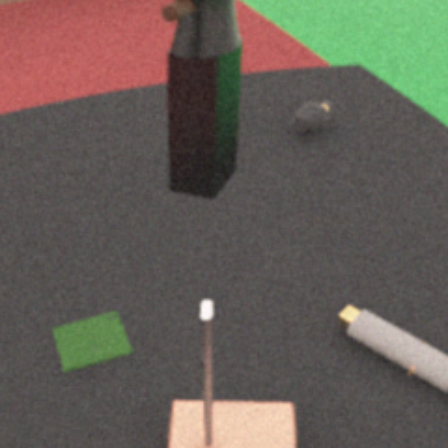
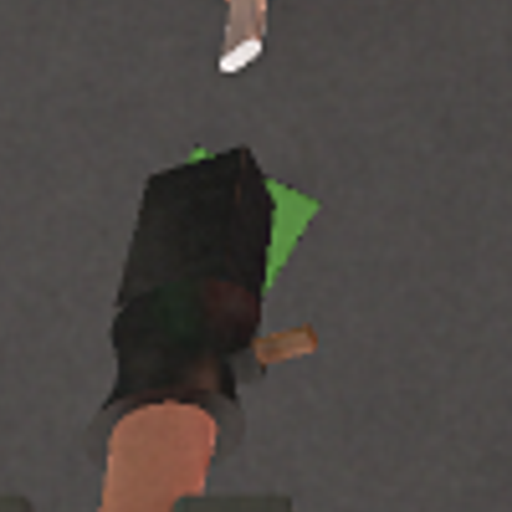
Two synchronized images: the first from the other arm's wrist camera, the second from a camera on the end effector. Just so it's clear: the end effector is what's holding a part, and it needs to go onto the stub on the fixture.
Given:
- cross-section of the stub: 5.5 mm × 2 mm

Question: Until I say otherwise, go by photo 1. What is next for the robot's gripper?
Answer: Tilt the part's rear end 2° toward the camera, pivoting on its leading end. Roll it 18° counterclockwise, as seen from its rear end. Move the part 2.3 mm toward the camera. Then guide it straight on.
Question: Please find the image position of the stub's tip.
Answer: [206, 309]
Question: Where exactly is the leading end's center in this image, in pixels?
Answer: [204, 180]
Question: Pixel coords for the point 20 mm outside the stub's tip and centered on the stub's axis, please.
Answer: [206, 224]
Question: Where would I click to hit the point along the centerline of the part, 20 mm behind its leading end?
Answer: [205, 67]
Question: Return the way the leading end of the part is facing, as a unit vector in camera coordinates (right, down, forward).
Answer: [-0.06, 0.69, 0.72]
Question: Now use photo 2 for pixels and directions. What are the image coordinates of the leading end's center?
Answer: [211, 190]
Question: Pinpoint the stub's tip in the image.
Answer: [240, 56]
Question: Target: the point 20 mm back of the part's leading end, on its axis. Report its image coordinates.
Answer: [189, 301]
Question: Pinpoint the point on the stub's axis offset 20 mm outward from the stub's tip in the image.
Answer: [229, 139]
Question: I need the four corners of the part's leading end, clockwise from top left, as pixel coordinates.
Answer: [145, 175], [247, 142], [277, 205], [177, 236]
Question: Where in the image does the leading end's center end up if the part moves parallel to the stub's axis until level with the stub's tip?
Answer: [228, 70]
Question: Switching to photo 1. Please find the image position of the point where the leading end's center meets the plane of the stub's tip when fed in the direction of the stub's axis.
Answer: [204, 301]
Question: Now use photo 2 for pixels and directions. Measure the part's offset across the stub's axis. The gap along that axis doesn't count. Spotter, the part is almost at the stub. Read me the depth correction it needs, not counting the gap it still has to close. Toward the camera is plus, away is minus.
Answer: +2.0 mm
